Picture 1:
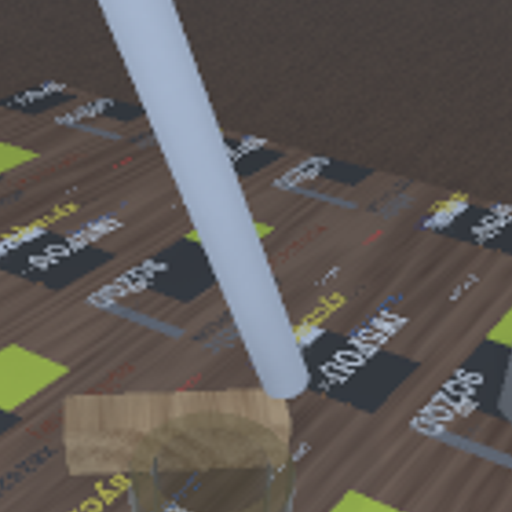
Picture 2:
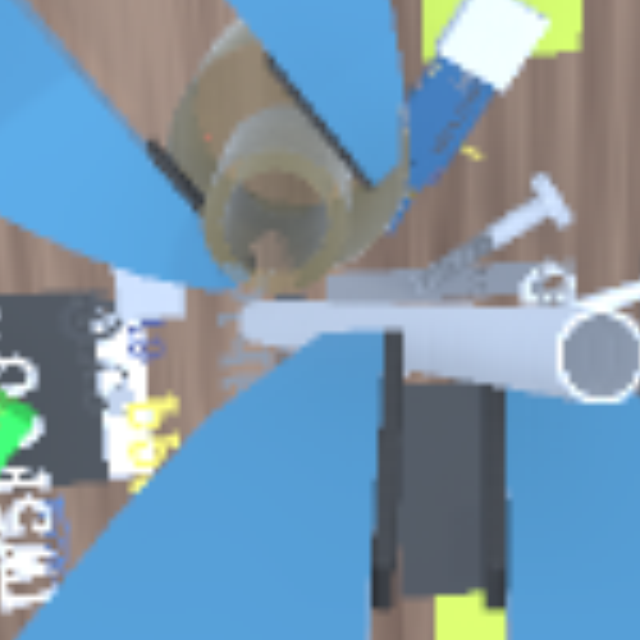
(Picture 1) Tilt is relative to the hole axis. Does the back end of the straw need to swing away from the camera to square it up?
Yes
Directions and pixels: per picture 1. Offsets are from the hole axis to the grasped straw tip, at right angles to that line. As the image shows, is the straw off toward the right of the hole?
Yes
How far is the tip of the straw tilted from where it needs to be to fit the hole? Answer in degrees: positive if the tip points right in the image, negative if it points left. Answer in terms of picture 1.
+19°
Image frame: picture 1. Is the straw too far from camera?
Yes
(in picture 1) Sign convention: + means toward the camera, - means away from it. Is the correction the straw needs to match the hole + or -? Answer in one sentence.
The correction is +.
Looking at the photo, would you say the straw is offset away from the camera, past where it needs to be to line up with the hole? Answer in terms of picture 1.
Yes
